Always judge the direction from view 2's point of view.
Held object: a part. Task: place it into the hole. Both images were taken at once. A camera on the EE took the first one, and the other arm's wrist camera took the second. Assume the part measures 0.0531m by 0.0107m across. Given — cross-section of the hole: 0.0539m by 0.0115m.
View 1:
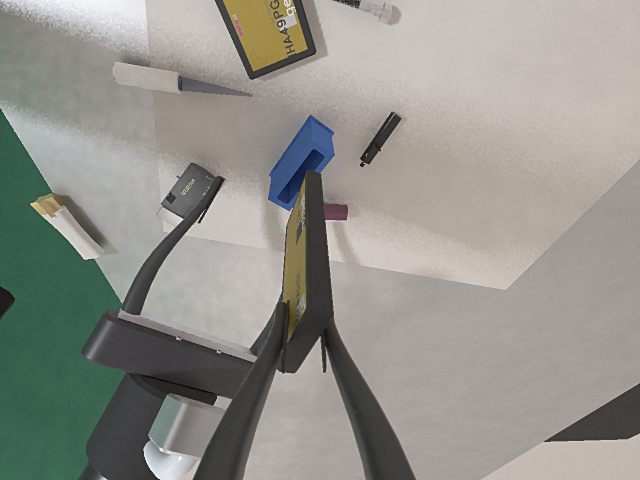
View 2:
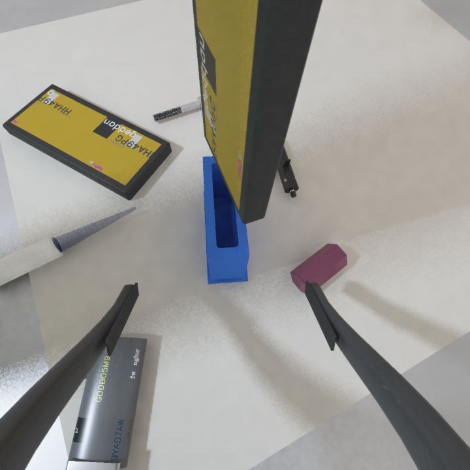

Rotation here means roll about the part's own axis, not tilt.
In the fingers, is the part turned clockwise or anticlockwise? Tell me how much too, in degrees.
Clockwise, 18.3°
